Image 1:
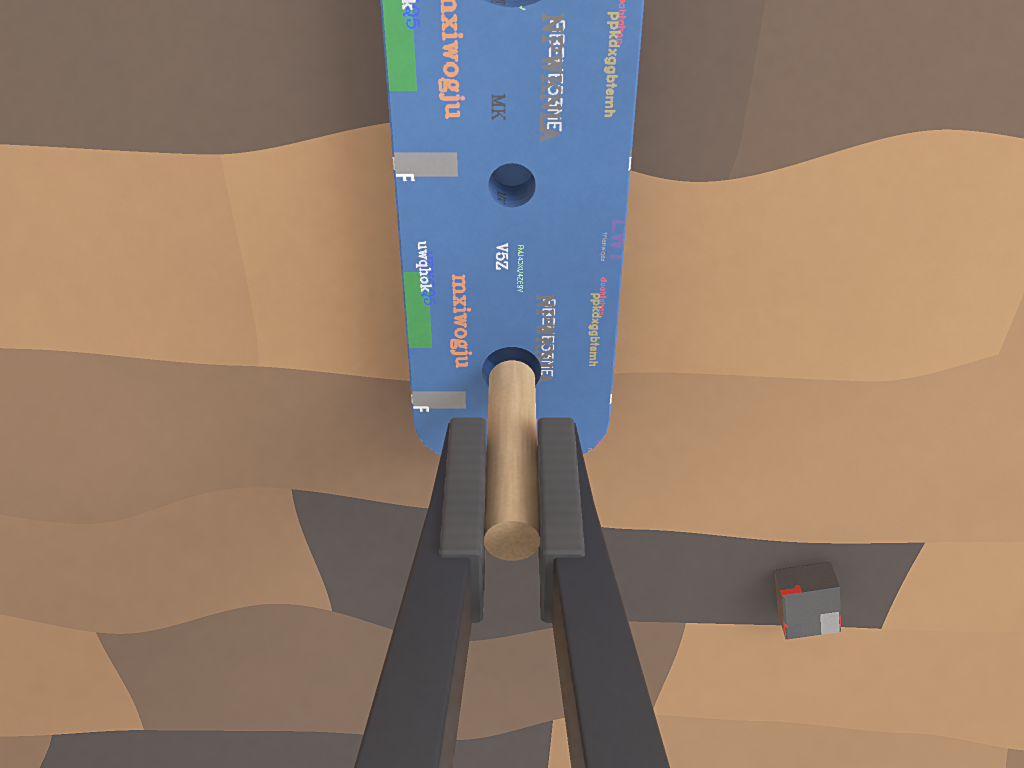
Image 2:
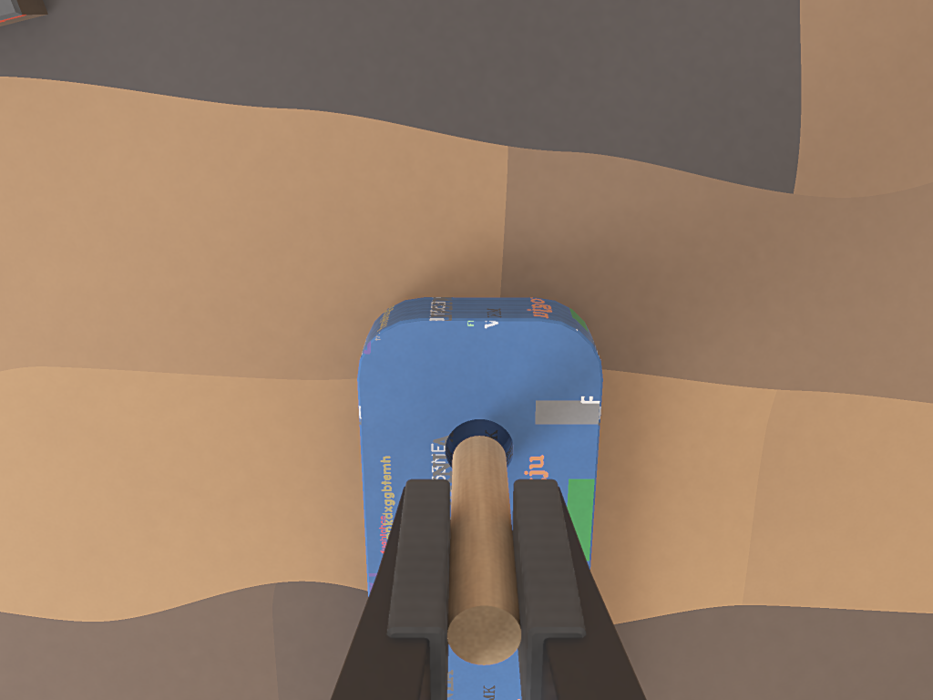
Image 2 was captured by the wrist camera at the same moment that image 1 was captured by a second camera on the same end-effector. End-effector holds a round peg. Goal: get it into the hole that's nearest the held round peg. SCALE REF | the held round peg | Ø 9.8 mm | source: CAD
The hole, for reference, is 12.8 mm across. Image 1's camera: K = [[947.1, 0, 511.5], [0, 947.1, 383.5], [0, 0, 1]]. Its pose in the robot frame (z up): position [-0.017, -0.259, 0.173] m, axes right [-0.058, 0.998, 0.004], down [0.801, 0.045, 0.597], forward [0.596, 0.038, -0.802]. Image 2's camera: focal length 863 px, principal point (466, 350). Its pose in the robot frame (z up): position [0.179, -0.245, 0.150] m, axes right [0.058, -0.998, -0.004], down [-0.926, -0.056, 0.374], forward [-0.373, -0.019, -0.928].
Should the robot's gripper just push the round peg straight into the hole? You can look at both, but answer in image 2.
Yes. It's lined up and straight, so push it straight in.
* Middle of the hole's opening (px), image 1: (511, 371)
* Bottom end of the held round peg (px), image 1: (512, 379)
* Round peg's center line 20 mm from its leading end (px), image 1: (512, 439)
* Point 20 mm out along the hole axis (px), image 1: (512, 430)
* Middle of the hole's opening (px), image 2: (479, 450)
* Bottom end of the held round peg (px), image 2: (479, 459)
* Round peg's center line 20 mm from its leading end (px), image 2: (481, 520)
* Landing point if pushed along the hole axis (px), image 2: (479, 451)
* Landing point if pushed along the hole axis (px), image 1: (511, 370)
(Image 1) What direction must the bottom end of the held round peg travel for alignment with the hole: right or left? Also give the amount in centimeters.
0.0 cm
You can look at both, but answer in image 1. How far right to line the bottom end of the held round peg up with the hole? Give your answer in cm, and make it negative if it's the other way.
0.0
